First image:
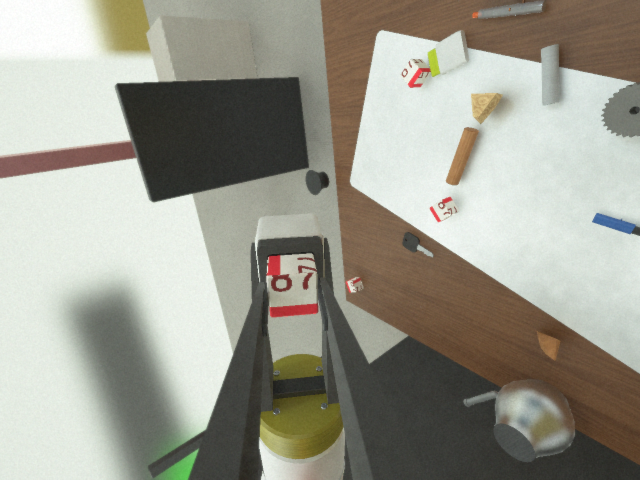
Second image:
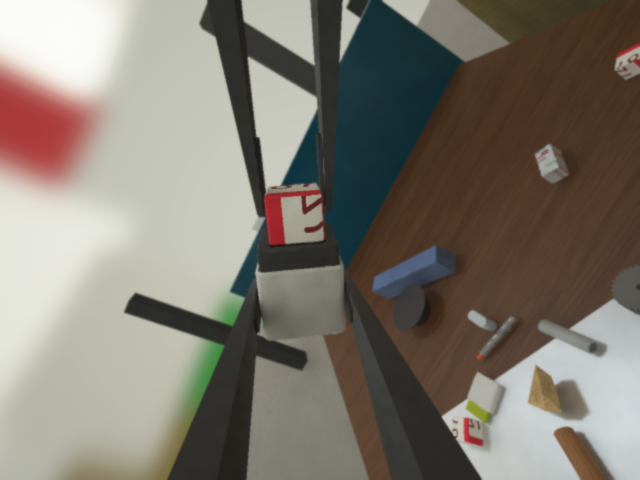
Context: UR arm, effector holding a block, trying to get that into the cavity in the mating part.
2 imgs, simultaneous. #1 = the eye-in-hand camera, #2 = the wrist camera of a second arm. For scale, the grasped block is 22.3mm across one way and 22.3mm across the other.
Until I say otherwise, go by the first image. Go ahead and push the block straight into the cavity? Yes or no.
Yes. It's lined up and straight, so slide it straight in.
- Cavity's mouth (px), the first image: (291, 273)
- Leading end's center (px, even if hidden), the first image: (291, 273)
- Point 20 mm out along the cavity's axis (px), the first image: (293, 295)
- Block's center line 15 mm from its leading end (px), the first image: (292, 290)
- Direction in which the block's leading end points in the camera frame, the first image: [-0.11, -0.40, 0.91]
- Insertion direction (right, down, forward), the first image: [-0.11, -0.40, 0.91]
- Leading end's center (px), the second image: (296, 235)
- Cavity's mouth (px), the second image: (296, 235)
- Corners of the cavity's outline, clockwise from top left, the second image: (271, 229), (321, 225), (326, 242), (268, 247)
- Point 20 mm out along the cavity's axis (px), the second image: (292, 189)
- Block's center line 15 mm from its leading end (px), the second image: (293, 201)
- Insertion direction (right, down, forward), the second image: [0.06, 0.94, 0.34]
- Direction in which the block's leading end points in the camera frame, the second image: [0.06, 0.94, 0.34]
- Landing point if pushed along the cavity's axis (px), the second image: (296, 235)
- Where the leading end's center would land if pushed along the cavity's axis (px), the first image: (291, 273)
